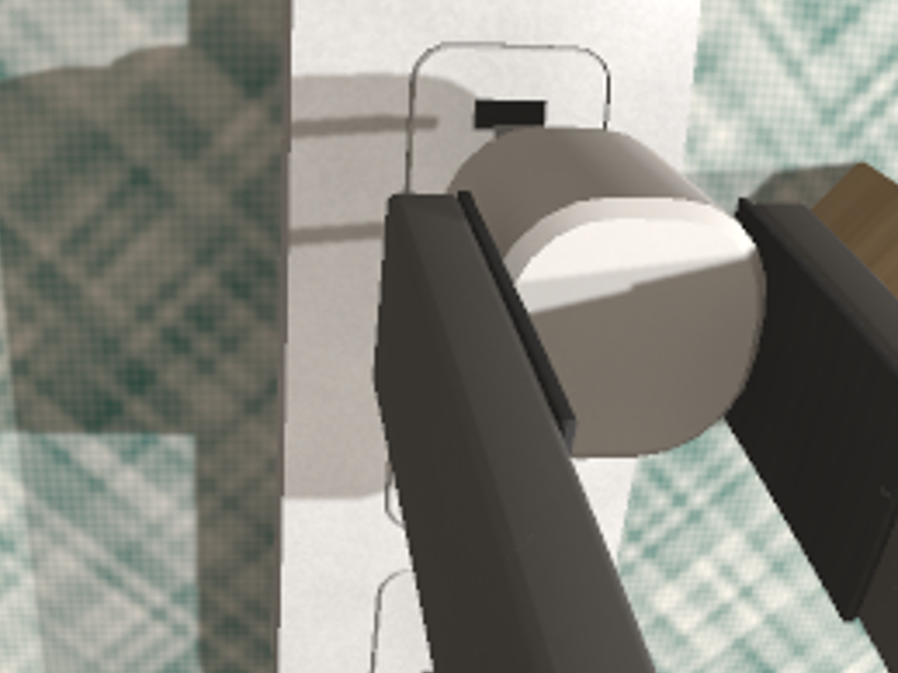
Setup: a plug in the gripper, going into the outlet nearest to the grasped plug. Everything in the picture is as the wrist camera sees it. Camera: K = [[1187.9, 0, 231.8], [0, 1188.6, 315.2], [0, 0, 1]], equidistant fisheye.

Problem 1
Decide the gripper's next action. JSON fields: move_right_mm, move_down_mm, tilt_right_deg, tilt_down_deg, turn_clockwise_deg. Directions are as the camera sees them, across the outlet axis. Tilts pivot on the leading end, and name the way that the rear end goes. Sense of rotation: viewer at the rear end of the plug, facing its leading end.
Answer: {"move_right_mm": 0.3, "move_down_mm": 0.0, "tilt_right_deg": -1, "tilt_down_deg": 1, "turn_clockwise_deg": -1}
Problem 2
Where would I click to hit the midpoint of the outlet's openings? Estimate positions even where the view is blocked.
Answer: (506, 168)
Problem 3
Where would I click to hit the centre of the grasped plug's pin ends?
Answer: (515, 186)
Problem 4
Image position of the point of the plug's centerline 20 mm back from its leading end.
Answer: (565, 251)
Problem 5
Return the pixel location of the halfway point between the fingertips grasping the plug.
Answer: (593, 289)
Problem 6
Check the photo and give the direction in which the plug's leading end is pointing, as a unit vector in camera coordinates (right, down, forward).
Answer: [-0.02, -0.41, 0.91]
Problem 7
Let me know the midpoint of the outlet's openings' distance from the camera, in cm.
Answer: 13.8 cm
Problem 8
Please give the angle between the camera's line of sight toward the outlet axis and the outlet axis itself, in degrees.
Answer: 22
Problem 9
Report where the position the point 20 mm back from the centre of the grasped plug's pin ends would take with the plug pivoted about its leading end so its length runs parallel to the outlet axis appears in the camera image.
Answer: (562, 254)
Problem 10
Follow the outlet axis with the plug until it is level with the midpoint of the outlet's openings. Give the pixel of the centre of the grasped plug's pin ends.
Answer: (503, 168)
